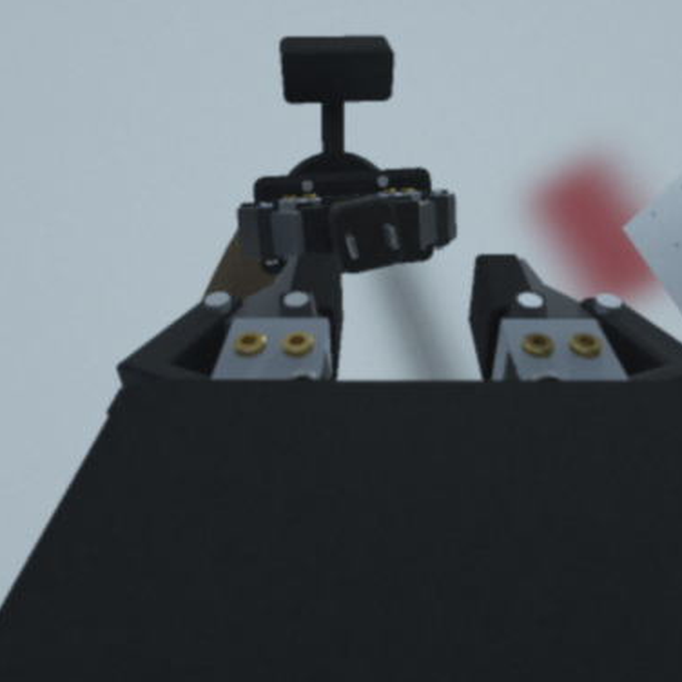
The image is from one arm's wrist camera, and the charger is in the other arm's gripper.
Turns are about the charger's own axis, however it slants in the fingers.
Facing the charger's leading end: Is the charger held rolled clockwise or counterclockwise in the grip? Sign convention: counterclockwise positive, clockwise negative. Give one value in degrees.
8
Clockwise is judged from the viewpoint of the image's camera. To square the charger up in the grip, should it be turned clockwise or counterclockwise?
Clockwise
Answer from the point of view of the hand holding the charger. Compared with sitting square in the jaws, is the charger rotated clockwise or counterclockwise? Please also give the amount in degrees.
8 degrees clockwise
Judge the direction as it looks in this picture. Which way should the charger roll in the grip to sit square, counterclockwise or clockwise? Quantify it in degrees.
8 degrees clockwise
